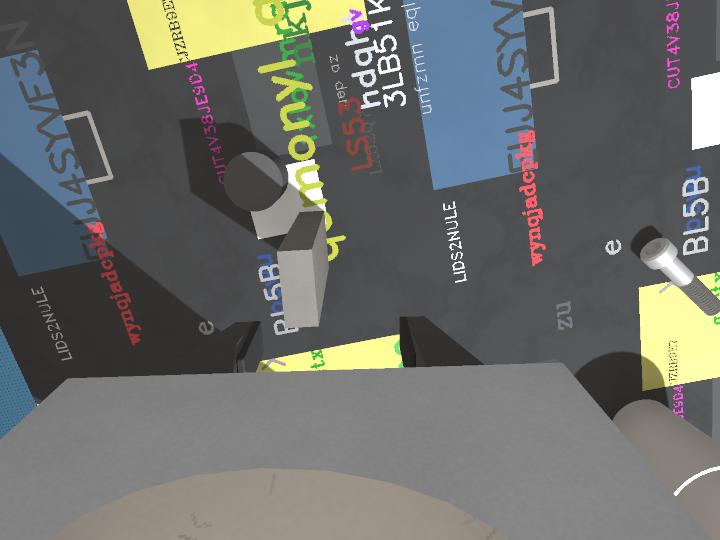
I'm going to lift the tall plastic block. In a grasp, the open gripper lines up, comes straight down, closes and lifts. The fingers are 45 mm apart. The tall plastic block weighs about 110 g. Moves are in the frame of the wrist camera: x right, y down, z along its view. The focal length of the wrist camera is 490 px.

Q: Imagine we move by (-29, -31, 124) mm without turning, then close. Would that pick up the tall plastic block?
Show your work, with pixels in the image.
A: Open fingertips: (255, 253) and (333, 251)
Their height above the table: 120 mm
Way in: clear.
The fingers overlap it by 3 mm from their tips.
Width at the pads: 19 mm
Once gripped, the pads press on it head-on.
Weight: about 110 g
Center of mass: (307, 260), 21 mm horizontally from the middle of where it's gripped
The pads can hold that.
Answer: Yes

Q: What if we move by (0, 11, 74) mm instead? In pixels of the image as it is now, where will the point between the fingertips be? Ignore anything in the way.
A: (340, 336)

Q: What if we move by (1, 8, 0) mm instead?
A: (334, 359)
